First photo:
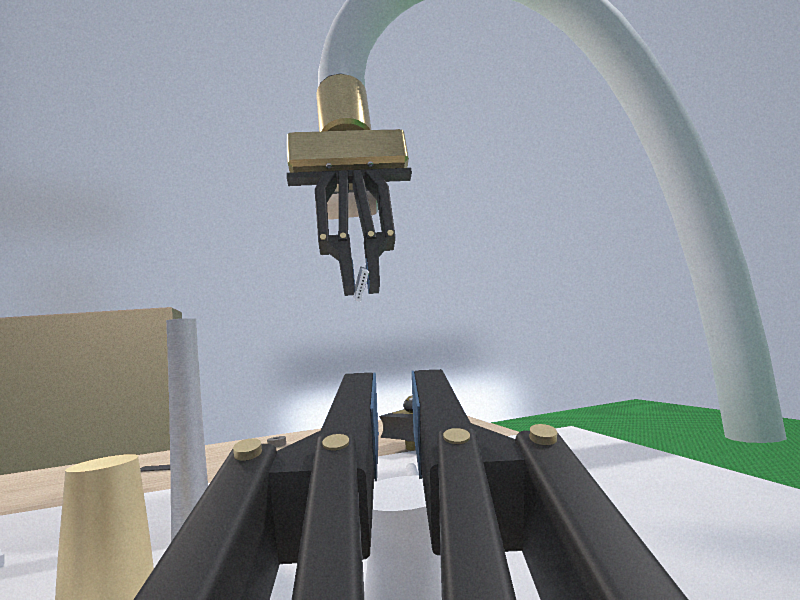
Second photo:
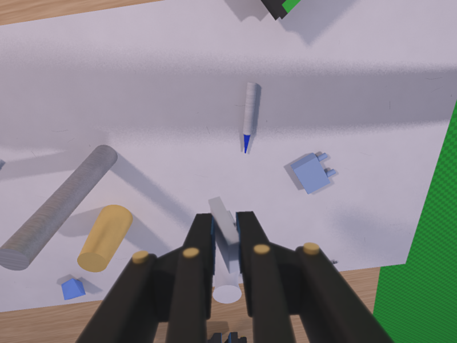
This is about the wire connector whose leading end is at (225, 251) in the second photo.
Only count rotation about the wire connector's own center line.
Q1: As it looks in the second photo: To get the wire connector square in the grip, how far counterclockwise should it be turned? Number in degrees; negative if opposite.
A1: -19
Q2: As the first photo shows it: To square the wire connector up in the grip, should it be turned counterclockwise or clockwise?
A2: Counterclockwise
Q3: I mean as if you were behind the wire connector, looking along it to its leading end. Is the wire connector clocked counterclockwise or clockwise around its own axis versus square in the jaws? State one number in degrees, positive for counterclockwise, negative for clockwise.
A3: +19
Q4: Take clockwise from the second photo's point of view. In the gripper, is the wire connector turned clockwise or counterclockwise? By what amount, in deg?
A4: Counterclockwise, 19°
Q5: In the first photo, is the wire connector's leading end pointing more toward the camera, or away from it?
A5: Toward
